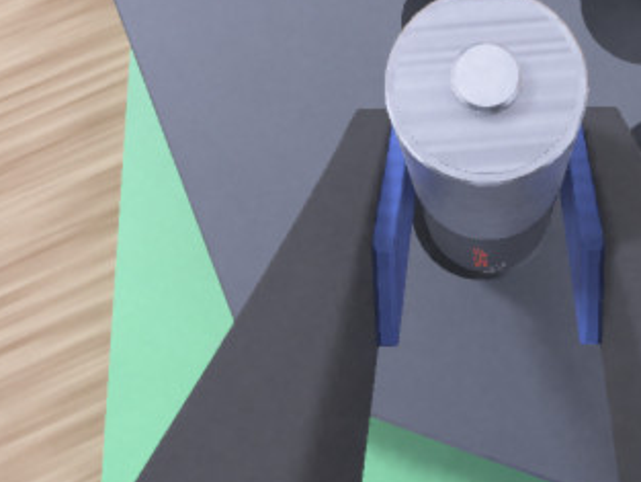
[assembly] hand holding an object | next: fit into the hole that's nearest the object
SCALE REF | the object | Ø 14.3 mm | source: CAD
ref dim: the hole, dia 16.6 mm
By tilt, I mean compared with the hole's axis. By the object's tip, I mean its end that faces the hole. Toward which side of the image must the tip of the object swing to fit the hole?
Right
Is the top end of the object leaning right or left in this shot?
Right.
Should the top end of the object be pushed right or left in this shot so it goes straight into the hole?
Left.
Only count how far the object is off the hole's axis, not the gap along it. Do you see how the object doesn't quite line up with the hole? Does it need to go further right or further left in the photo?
It needs to go further left.
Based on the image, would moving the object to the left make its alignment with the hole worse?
No
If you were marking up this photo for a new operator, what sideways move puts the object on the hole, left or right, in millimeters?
Left, 0.9 mm
